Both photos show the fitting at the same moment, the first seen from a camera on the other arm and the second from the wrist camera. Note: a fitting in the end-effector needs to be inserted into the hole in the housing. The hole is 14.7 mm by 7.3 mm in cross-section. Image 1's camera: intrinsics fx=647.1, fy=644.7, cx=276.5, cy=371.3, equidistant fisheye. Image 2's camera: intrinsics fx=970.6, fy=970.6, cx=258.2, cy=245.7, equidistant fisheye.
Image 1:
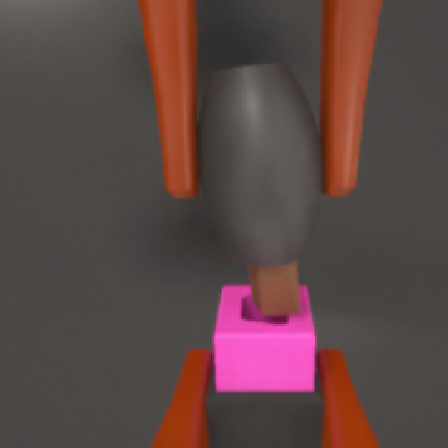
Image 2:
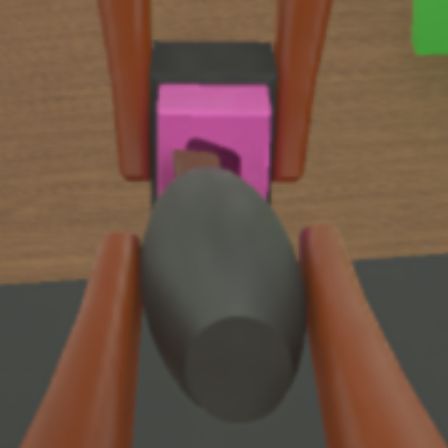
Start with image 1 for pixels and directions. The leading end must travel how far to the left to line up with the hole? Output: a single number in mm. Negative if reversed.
1
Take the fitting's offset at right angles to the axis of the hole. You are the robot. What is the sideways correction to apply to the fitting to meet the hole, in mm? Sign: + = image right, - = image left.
-1 mm
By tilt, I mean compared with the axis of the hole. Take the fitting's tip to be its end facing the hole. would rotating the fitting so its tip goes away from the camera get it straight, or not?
yes
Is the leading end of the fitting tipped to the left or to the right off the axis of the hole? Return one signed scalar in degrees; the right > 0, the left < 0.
5.7
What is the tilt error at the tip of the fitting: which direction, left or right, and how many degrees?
Right, 5.7°
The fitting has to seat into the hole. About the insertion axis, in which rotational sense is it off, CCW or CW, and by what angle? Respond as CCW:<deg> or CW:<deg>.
CCW:11.0
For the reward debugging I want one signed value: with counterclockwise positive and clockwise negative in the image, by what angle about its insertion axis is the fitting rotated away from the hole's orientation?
11.0°
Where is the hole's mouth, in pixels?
(264, 307)
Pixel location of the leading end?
(274, 304)
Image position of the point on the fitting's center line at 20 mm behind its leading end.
(260, 177)
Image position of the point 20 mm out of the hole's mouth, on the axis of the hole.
(264, 181)
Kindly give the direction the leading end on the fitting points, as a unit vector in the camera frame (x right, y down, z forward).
[0.10, 0.91, 0.41]
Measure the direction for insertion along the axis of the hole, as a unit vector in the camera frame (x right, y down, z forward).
[0.00, 0.89, 0.45]
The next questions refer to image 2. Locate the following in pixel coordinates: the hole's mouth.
(212, 188)
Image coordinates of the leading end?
(201, 186)
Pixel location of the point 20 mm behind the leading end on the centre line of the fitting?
(219, 276)
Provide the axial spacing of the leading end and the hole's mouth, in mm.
1
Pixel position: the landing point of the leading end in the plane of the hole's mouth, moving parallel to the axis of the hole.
(201, 184)
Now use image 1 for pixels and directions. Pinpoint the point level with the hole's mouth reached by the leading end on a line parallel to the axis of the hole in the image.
(274, 308)
